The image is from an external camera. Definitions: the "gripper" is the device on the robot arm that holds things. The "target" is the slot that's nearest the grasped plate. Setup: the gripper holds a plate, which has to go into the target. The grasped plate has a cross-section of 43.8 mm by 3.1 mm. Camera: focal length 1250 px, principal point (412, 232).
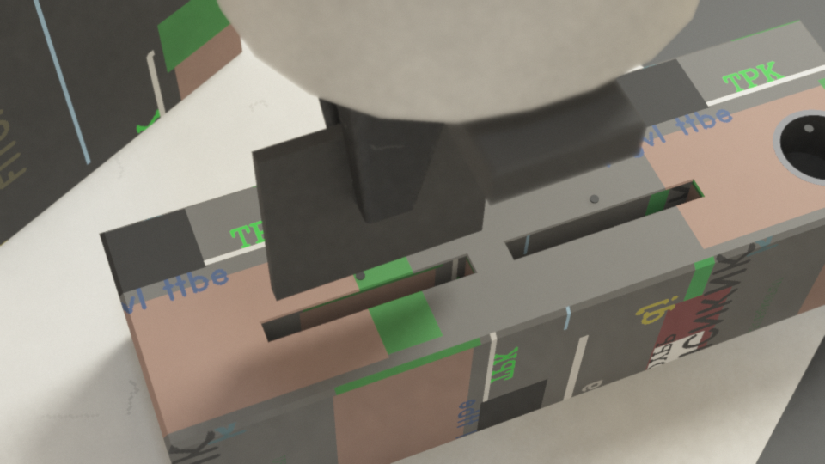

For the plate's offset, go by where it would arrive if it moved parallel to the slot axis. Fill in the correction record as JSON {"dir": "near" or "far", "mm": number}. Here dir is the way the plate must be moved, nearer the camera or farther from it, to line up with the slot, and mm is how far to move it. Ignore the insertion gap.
{"dir": "near", "mm": 1.5}

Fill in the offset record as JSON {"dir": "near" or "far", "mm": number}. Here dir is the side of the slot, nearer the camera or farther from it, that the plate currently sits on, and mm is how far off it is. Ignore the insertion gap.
{"dir": "far", "mm": 1.5}

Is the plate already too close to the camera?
No

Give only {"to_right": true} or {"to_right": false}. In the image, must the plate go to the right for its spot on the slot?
{"to_right": false}
